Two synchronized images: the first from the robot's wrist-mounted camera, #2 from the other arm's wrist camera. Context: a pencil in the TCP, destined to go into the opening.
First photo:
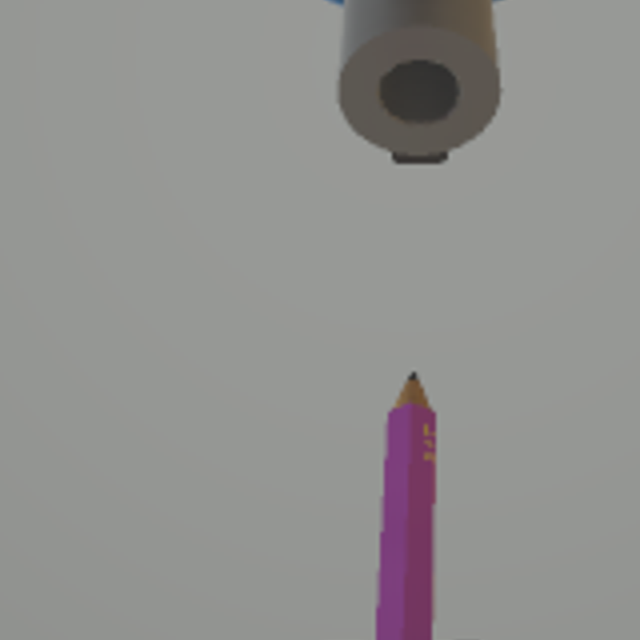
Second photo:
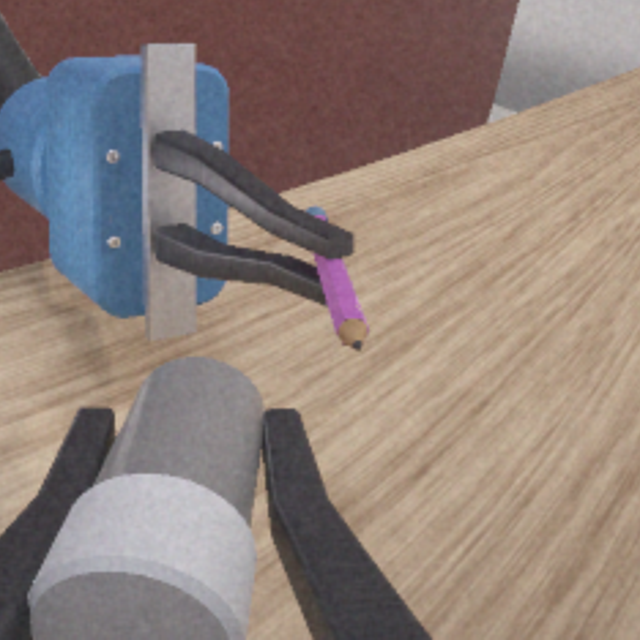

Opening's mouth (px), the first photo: (419, 93)
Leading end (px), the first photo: (413, 373)
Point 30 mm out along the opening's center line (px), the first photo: (421, 228)
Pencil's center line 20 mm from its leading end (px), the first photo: (410, 471)
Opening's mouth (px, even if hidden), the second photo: (199, 414)
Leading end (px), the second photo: (358, 349)
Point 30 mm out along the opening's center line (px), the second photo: (217, 354)
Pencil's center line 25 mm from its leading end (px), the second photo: (345, 308)
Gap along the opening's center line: 30 mm
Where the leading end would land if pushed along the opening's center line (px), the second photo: (365, 409)
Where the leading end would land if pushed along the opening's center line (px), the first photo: (412, 239)

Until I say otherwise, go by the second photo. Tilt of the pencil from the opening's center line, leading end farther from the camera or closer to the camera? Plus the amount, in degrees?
1 degree farther

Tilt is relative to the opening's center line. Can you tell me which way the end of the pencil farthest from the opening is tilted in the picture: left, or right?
Left

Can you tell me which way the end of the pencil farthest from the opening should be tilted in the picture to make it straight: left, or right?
Right

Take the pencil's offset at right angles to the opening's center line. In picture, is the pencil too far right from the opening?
Yes

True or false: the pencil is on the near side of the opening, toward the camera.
True
